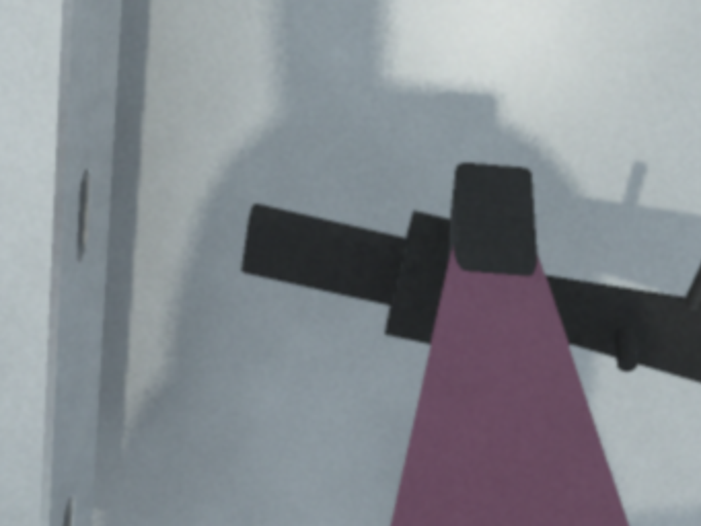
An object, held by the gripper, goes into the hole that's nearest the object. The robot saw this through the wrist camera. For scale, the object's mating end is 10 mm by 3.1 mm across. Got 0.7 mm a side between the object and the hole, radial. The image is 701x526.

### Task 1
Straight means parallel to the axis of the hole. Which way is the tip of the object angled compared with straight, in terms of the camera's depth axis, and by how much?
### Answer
Toward the camera, 2°

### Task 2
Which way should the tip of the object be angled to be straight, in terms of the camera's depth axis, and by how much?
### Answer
Away from the camera, 2°

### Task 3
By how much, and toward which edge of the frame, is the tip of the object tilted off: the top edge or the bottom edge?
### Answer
5° toward the top edge
